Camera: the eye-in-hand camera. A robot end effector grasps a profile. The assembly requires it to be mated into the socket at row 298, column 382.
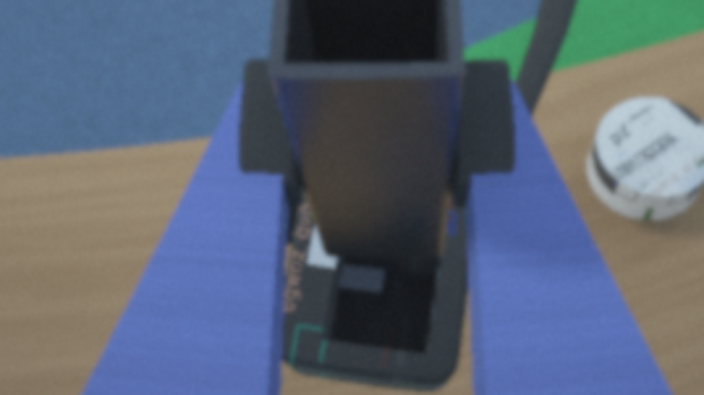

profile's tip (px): (383, 203)
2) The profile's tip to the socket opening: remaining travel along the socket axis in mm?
Hard to tell when looking along the axis: probably 23 to 42 mm. A side view would settle it.
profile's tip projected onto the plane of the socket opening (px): (383, 241)
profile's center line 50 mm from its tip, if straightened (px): (380, 88)
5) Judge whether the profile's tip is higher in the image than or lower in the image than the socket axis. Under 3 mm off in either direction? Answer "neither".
higher
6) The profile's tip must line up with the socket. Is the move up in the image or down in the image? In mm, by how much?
down, 12.1 mm
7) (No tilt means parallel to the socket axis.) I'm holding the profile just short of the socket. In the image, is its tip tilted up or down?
Down
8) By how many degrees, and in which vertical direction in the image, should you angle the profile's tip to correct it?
3° up
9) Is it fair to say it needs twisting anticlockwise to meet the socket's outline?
No
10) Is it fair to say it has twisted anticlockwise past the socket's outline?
Yes
